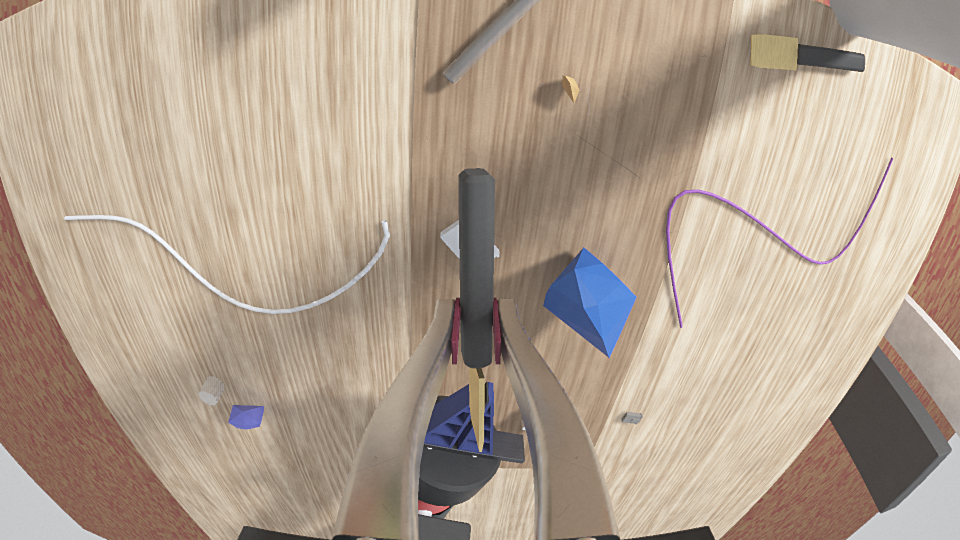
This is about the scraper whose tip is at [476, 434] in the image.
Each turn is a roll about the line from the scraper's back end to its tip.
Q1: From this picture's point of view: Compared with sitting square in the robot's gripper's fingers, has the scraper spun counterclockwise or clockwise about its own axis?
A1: Counterclockwise

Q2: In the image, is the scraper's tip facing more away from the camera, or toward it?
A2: Away
